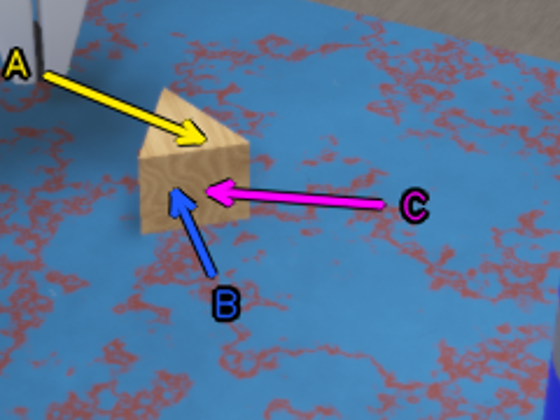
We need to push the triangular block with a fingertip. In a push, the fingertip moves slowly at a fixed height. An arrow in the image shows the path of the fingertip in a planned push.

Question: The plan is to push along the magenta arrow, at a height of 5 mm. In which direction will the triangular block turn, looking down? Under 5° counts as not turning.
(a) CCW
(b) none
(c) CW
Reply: c
